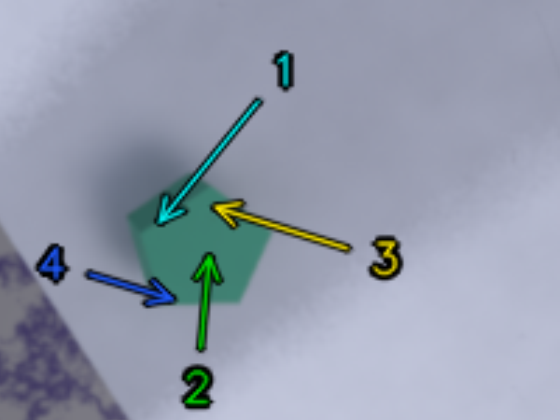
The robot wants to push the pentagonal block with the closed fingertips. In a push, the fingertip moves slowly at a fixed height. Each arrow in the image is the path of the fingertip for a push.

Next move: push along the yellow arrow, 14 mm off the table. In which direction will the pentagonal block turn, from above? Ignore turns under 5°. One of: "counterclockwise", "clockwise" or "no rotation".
counterclockwise
